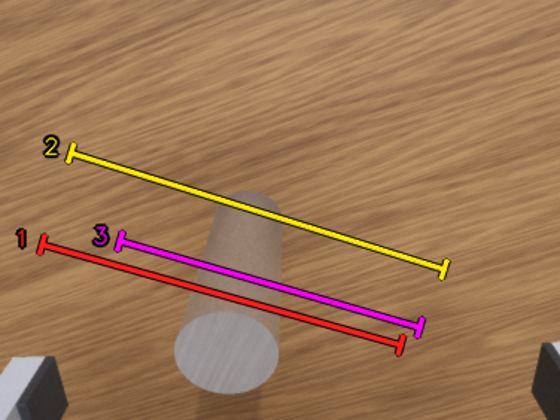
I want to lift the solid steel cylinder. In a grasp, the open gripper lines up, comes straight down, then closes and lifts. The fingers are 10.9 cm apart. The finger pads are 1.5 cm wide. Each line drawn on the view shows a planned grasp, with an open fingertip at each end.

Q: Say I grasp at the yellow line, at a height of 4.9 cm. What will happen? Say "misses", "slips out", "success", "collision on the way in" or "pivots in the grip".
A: misses
